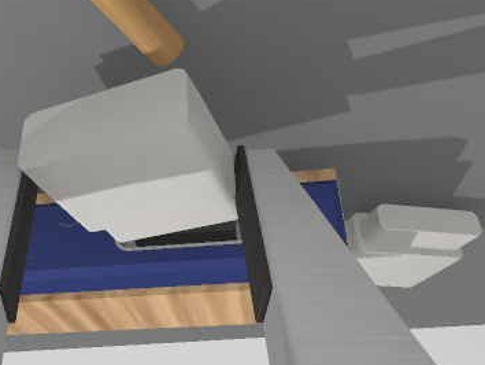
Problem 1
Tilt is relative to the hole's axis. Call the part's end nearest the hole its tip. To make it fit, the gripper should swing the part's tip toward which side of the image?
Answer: Left

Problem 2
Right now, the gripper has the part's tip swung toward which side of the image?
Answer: Right

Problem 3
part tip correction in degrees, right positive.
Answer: -14

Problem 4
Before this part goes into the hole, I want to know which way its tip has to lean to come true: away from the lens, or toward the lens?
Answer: Away from the lens

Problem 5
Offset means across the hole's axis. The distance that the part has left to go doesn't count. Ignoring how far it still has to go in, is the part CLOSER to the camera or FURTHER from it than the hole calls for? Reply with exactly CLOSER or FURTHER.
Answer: CLOSER

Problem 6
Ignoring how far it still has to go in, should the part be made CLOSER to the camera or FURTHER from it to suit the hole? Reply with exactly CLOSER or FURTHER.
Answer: FURTHER
